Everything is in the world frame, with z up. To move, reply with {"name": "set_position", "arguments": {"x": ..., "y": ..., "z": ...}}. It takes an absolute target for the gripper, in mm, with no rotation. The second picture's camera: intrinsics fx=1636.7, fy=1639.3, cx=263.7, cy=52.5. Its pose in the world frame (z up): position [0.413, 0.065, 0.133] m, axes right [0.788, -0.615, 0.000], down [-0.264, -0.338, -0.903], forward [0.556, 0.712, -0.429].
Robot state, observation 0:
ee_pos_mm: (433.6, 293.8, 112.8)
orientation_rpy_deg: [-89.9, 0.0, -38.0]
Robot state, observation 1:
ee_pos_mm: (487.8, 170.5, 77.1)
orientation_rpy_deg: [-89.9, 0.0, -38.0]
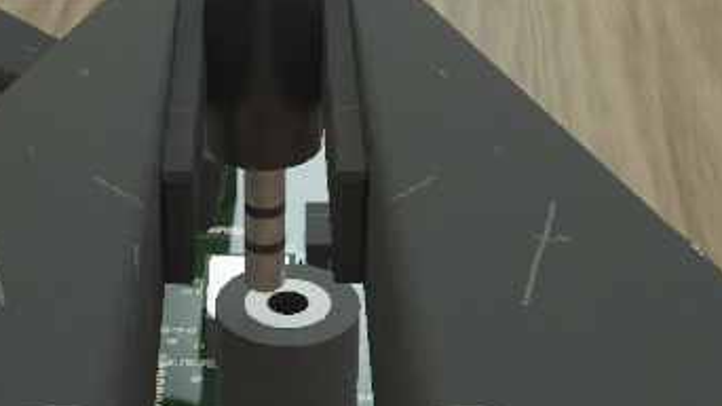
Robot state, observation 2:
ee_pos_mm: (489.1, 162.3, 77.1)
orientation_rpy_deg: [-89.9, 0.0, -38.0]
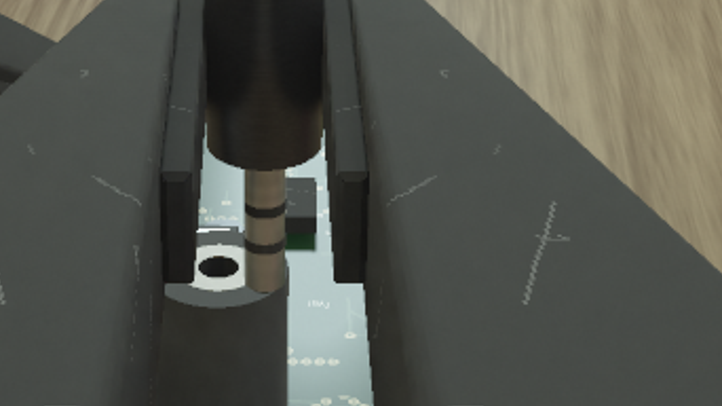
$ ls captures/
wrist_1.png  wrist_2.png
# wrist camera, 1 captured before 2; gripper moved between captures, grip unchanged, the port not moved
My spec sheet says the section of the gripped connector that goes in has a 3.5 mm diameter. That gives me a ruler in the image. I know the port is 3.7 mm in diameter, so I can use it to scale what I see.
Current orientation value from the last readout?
[-89.9, 0.0, -38.0]
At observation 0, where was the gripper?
(433.6, 293.8, 112.8)
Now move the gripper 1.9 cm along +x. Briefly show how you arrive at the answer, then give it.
Now at (489.1, 162.3, 77.1)
Move by (19.0, 0.0, 0.0)
x: 489.1 + 19.0 = 508.1
y: 162.3 + 0.0 = 162.3
z: 77.1 + 0.0 = 77.1
Answer: {"name": "set_position", "arguments": {"x": 508.1, "y": 162.3, "z": 77.1}}
